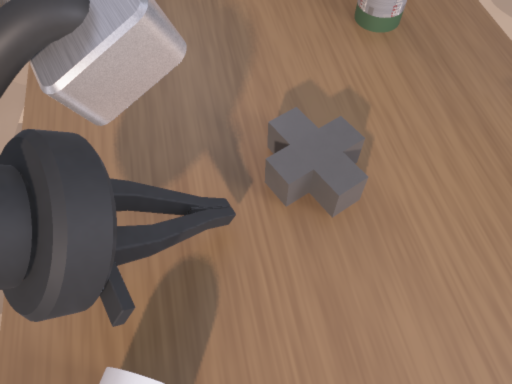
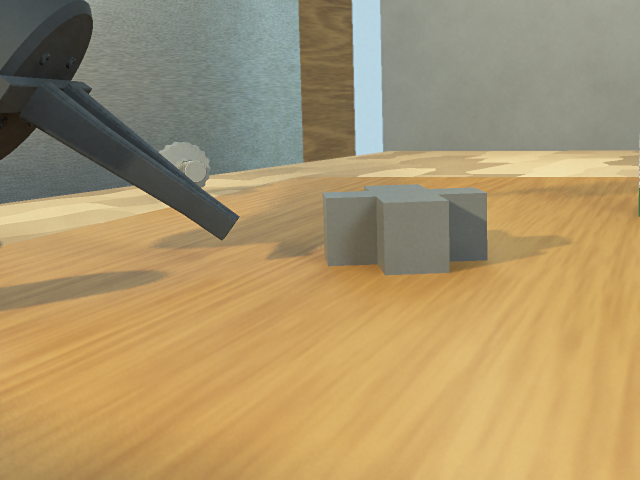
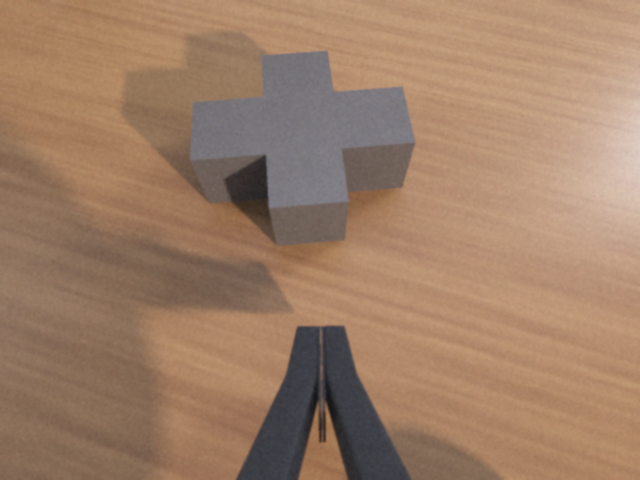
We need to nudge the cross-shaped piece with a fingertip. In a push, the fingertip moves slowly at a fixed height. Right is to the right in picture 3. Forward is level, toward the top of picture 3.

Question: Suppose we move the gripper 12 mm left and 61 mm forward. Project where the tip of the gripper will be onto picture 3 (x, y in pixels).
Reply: [286, 164]

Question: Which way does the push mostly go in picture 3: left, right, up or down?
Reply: up

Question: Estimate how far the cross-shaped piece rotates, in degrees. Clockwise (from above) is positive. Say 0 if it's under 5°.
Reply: 8

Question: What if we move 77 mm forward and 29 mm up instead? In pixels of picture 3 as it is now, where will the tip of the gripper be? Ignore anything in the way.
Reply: [320, 62]
